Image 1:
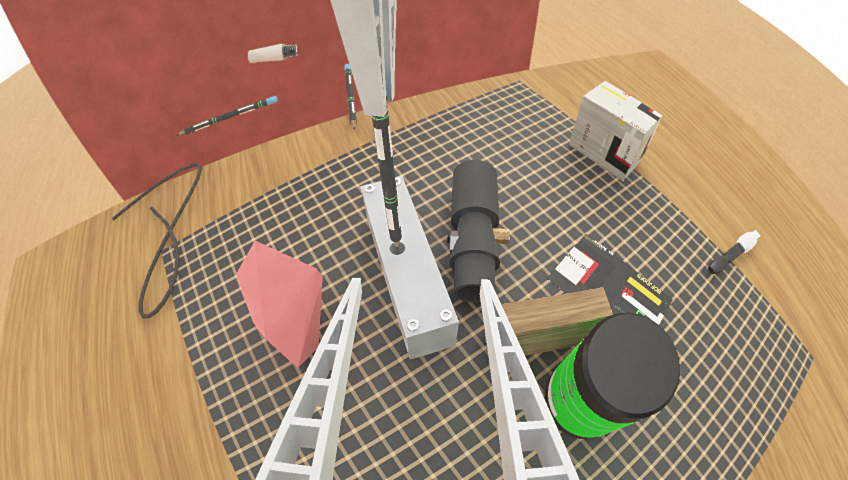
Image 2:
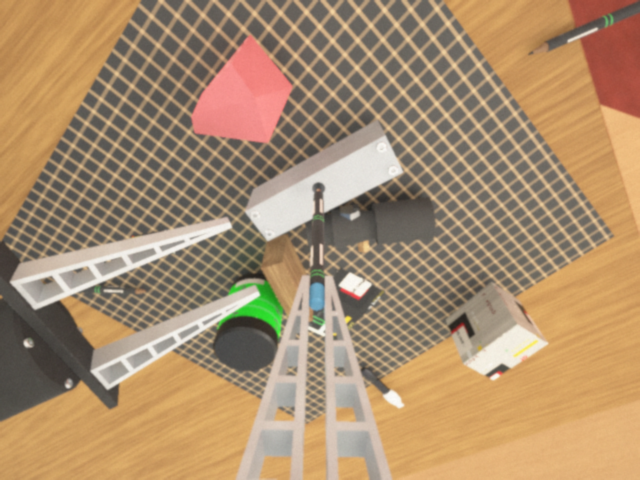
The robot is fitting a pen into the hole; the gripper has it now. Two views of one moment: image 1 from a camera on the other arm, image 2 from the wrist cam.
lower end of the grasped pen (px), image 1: [397, 248]
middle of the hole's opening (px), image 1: [397, 248]
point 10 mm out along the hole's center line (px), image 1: [396, 238]
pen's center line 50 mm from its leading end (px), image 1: [390, 193]
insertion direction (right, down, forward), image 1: [0.02, 0.57, 0.82]
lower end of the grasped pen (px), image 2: [318, 188]
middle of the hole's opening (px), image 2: [318, 188]
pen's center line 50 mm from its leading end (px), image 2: [318, 223]
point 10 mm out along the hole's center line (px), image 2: [318, 194]
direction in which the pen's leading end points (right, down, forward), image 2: [0.00, -0.54, 0.84]
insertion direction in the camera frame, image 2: [0.00, -0.54, 0.84]
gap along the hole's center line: 0.1 mm
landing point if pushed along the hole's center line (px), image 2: [318, 188]
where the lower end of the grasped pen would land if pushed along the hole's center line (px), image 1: [397, 248]
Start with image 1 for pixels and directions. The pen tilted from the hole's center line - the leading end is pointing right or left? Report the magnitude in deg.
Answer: 0 deg
